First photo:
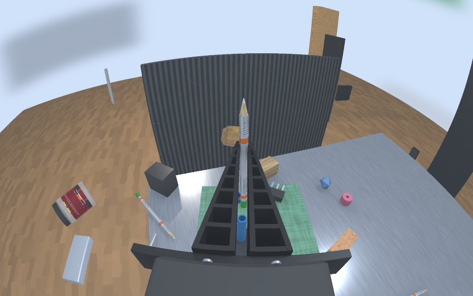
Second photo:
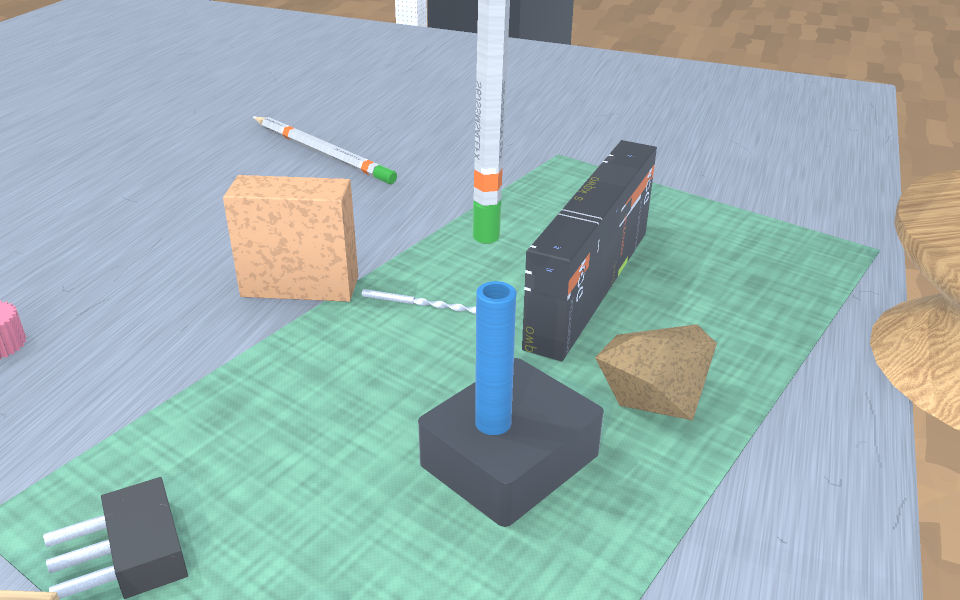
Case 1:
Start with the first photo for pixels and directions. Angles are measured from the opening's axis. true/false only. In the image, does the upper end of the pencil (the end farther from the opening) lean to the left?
true

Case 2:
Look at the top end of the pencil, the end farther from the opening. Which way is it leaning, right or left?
Left

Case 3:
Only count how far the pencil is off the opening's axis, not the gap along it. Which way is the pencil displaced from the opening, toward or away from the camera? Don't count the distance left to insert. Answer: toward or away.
away

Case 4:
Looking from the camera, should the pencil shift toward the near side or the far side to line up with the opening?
Near side

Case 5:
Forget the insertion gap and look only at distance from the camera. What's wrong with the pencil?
Too far from the camera.

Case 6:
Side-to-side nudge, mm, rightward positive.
-0.9 mm
